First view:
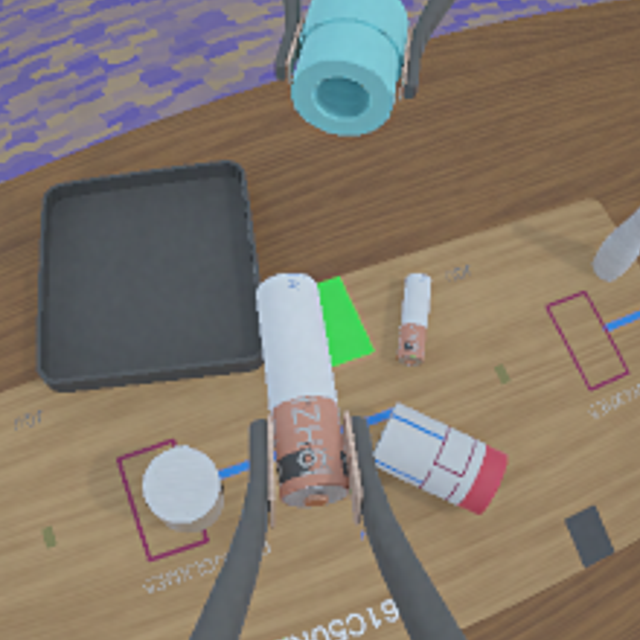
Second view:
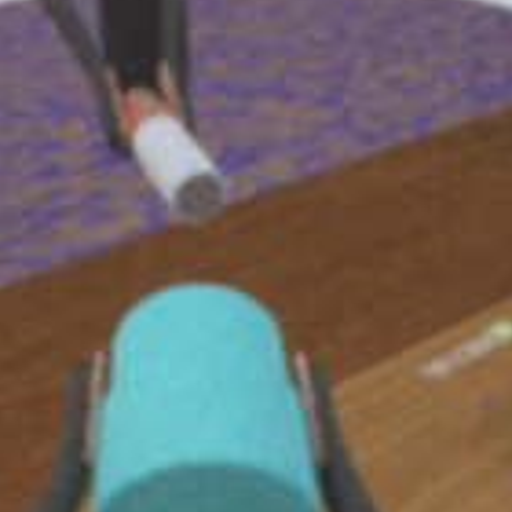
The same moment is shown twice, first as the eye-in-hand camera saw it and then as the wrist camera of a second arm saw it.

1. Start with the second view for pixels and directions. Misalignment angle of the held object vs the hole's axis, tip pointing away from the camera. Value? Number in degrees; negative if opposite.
5

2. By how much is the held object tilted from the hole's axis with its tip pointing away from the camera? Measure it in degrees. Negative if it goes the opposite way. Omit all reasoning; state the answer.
5

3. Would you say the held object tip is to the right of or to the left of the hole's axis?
Right

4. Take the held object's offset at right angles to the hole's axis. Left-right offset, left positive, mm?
-3 mm

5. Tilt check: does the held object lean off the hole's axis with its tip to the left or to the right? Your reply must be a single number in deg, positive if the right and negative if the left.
18

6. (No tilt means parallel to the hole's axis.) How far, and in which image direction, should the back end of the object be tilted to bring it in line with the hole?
18° to the right

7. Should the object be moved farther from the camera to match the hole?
No

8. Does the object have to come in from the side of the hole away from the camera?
Yes
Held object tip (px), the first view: [286, 290]
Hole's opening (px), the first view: [341, 99]
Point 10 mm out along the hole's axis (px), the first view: [336, 123]
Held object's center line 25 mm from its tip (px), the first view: [300, 385]
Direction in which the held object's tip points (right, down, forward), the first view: [-0.08, -0.88, 0.47]
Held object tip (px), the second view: [200, 197]
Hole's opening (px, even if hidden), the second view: [197, 352]
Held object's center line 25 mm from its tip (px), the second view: [165, 150]
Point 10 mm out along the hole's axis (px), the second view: [195, 318]
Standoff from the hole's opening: 63 mm
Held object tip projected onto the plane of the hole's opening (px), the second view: [214, 371]
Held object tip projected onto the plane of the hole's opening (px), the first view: [329, 108]

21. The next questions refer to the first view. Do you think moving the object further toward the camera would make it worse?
No

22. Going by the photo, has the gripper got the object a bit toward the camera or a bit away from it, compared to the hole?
A bit away from the camera, 4 mm.
